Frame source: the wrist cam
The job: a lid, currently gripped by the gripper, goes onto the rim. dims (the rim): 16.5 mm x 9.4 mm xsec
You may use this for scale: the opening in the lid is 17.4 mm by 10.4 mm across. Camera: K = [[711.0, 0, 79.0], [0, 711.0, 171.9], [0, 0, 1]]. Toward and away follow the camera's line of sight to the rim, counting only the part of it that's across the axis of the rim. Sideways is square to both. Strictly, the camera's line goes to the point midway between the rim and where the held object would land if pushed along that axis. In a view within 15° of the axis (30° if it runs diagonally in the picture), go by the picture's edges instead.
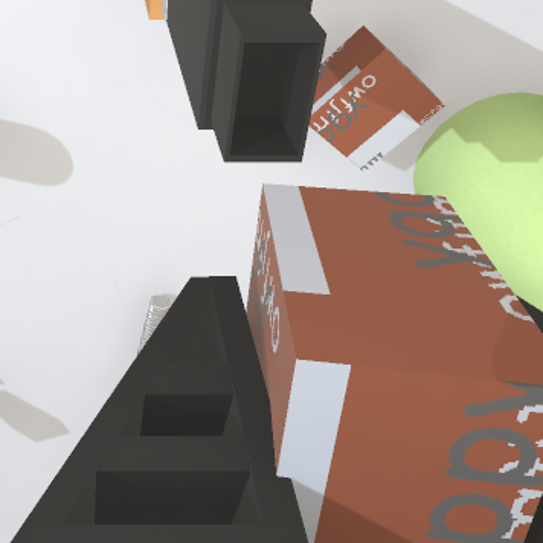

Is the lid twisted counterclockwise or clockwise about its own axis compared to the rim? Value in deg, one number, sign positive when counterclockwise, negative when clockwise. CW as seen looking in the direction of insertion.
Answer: 0.0

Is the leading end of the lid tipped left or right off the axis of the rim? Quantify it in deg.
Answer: 3.7° right

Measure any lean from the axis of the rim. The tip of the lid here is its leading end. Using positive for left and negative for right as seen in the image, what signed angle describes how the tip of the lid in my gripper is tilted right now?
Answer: -3.7°

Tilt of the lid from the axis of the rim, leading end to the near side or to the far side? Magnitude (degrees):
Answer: 11.2° to the far side

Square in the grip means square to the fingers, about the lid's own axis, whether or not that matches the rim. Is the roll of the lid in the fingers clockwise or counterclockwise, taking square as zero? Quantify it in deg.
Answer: 0.6° clockwise

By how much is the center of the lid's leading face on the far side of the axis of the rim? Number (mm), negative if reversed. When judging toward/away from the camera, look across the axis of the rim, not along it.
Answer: +4.3
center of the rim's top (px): (272, 101)
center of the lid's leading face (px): (331, 298)
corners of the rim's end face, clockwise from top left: (240, 33), (326, 33), (301, 162), (224, 162)
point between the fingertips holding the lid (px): (321, 322)
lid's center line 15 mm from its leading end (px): (368, 423)
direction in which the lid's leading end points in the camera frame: [0.15, -0.41, 0.90]
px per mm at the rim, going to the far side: 7.5
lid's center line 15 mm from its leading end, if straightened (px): (396, 446)
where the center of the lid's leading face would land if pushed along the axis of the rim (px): (262, 140)
